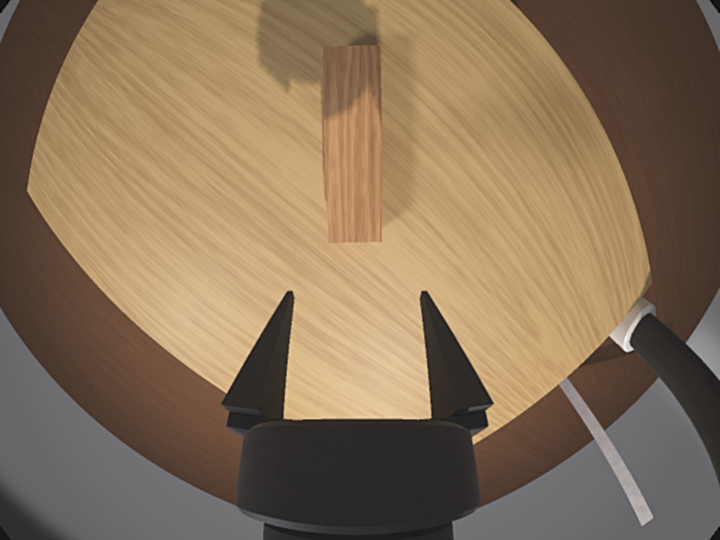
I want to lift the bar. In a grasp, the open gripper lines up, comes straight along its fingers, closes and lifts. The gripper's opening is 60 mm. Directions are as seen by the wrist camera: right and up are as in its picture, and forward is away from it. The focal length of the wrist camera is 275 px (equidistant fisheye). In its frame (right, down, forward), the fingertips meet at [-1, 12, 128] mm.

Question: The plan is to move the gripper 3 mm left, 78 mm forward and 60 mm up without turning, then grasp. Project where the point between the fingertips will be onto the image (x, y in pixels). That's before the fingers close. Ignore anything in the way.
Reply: [354, 206]

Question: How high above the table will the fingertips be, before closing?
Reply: 16 mm

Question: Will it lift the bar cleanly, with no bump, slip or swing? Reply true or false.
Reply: true

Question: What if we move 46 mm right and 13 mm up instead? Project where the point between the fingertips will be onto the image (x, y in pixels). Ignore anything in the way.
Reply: [452, 267]

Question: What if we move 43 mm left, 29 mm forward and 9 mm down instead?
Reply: [284, 305]
